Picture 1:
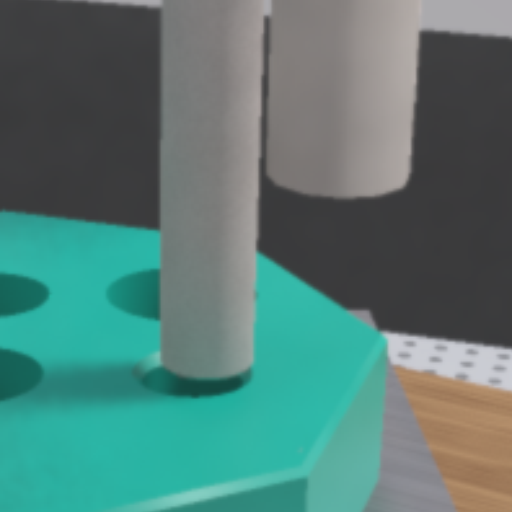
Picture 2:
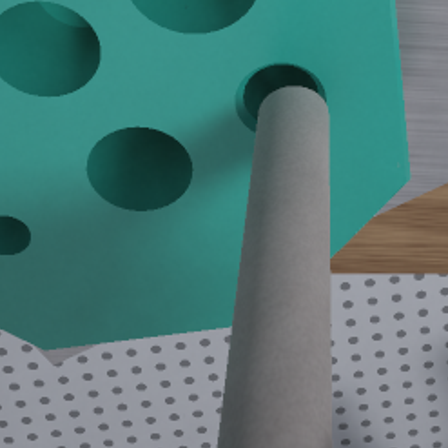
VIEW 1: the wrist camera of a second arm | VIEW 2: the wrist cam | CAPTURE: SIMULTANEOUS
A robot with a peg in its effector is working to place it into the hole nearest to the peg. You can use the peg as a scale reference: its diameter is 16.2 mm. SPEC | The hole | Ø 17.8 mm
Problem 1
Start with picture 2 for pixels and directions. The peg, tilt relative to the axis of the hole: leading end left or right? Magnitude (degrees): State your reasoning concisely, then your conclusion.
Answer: Leading end at [293, 113]
50 mm back along its center line: [281, 328]
If it were straight, that would be at [281, 328]
The difference has a component of 0.0 px left
At about 6.13 px/mm, that's 0.0 / 6.13 = 0.0 mm
Its rear end leans asin(0.0 / 50) = 0° that way
Answer: 0 degrees
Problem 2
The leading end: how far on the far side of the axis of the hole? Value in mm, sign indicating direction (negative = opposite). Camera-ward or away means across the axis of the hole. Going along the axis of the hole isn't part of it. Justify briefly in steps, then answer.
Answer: Picture 2: leading end at [293, 113], hole at [280, 101]
Picture 1: leading end at [206, 362], hole at [192, 372]
Let g be the gap along the axis, d the offset away from picture 2's camera, and s the offset to the right in picture 2
s ≈ 3.2 mm
In picture 2 it looks 2.4 mm out along the axis: 0.63 g + 0.77 d - 0.01 s = 2.4
In picture 1 it looks 1.6 mm out along the axis: 0.91 g - 0.36 d - 0.2 s = 1.6
Solving: g = 2.8 mm, d = 0.9 mm
Answer: 0.9
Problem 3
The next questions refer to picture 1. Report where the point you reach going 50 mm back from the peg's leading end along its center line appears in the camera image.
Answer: [211, 79]
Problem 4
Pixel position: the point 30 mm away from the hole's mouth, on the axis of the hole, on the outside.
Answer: [194, 209]
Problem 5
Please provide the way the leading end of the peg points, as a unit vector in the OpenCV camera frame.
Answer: [-0.03, 0.91, 0.40]
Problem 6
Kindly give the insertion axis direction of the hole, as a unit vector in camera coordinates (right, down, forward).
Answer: [-0.03, 0.91, 0.40]
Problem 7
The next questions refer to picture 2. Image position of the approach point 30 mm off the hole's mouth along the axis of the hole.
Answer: [271, 207]
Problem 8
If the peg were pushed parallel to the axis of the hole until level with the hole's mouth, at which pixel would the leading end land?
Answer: [294, 104]
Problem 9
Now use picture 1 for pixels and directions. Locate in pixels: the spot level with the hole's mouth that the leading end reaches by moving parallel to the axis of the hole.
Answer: [206, 377]
